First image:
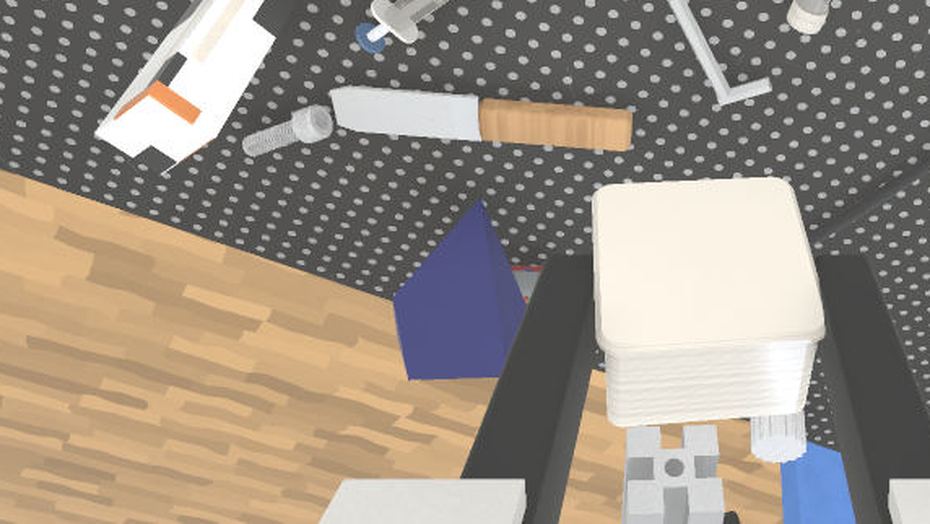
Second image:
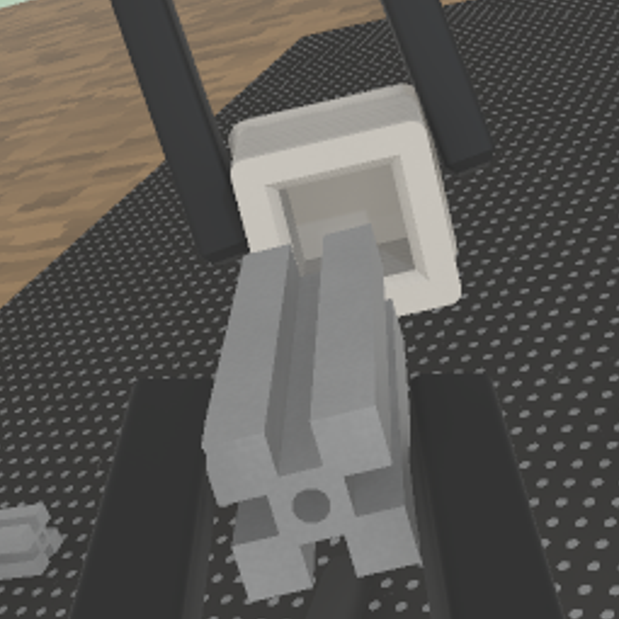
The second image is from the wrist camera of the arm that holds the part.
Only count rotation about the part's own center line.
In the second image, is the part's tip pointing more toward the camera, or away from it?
Away

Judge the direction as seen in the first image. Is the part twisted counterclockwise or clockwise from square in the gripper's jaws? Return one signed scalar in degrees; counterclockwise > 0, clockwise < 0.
-15
